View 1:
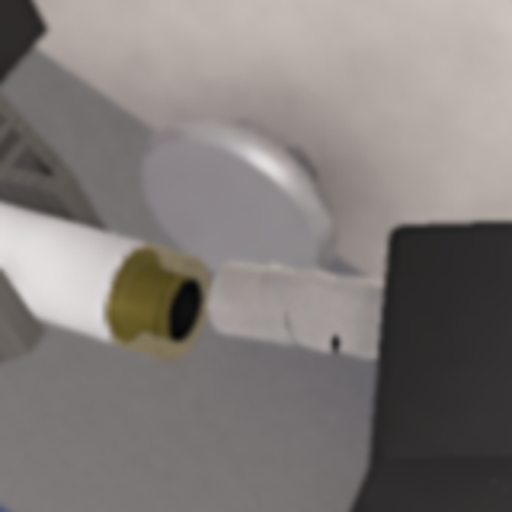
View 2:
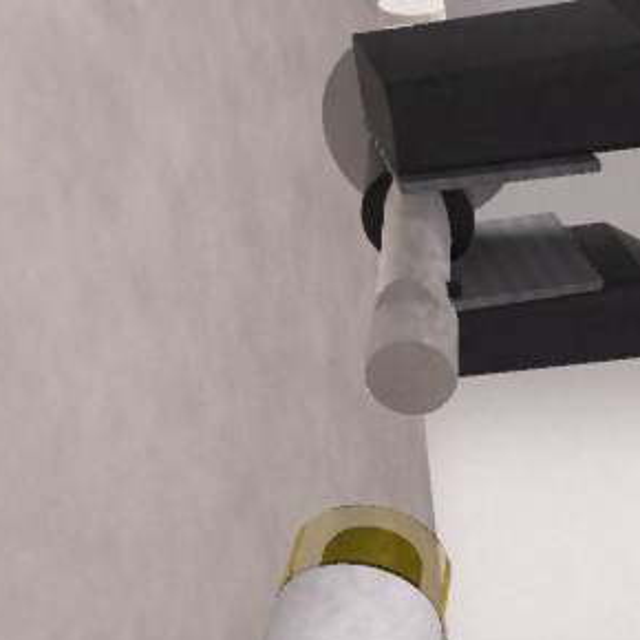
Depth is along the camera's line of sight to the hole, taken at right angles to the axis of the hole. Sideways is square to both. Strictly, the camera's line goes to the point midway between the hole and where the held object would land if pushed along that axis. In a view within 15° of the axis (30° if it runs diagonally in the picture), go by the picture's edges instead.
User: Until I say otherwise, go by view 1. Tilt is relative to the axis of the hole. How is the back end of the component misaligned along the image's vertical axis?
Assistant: Tilted up
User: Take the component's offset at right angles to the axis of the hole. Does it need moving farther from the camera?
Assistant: Yes.
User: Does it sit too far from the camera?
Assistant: No.
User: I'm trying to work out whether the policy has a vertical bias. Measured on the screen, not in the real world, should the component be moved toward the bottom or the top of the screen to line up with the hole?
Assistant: Bottom
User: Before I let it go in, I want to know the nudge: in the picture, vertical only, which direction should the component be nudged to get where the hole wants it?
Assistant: Down
